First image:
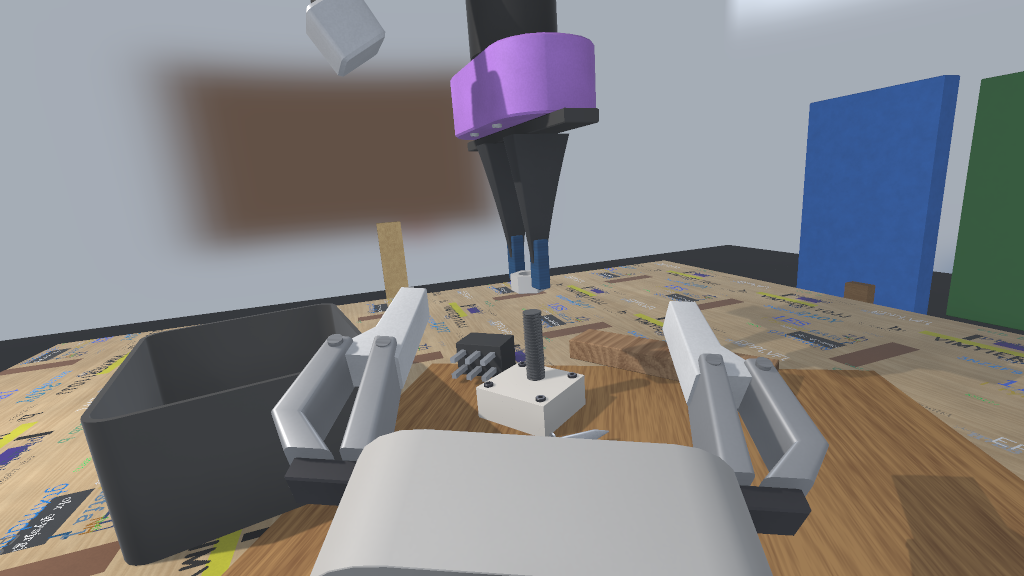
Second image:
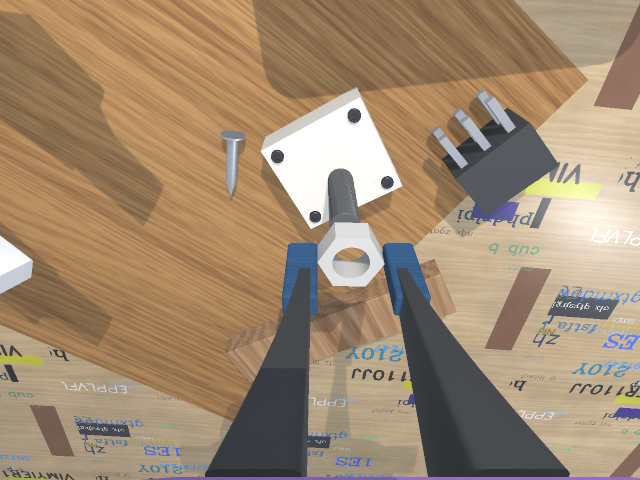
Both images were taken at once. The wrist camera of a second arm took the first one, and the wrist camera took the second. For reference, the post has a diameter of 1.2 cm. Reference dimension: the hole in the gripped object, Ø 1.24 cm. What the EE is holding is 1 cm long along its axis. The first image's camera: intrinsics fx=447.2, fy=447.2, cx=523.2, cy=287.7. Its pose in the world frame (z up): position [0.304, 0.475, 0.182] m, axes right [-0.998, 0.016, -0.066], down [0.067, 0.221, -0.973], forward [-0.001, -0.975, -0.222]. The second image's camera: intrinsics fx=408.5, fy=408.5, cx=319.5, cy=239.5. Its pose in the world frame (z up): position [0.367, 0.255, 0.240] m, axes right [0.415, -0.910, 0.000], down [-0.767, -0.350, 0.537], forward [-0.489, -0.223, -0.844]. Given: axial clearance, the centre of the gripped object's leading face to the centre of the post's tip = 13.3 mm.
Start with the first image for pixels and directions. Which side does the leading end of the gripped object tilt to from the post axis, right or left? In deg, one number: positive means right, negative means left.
0

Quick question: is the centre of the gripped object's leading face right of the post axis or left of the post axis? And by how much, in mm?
0 mm

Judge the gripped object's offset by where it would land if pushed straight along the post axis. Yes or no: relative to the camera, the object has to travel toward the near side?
Yes

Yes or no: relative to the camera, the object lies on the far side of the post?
Yes
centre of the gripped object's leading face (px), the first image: x=529, y=289
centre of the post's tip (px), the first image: x=531, y=311
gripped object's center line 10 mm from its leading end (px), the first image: x=528, y=273
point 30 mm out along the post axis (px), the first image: x=528, y=262
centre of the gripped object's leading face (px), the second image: x=349, y=246
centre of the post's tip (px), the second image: x=345, y=226
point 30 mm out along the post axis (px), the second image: x=350, y=275
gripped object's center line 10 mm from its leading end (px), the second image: x=351, y=262
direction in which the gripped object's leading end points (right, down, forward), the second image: [0.00, -0.54, 0.84]
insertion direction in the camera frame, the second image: [0.00, -0.54, 0.84]
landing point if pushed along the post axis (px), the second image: x=347, y=226
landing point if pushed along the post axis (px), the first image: x=531, y=311
